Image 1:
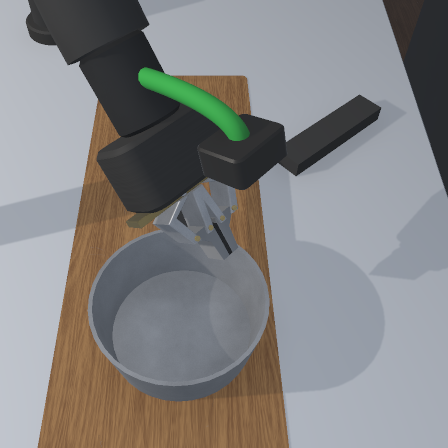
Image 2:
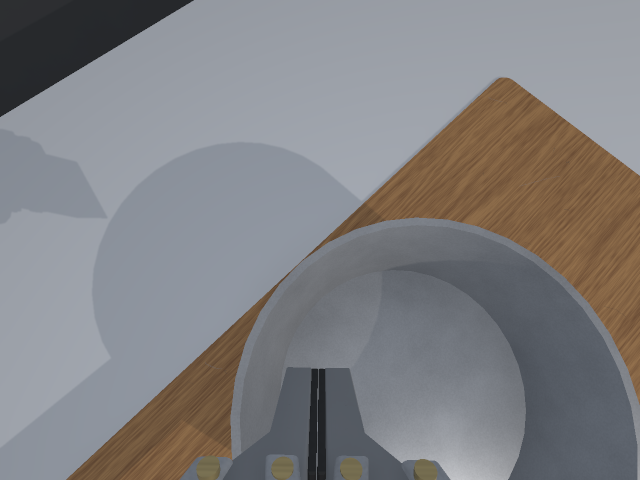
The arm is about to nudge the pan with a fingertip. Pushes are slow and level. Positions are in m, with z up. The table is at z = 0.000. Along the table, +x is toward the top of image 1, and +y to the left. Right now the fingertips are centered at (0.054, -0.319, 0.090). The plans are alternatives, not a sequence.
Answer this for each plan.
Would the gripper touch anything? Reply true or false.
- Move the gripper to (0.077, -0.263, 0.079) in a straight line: false
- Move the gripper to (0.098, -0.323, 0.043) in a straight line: true
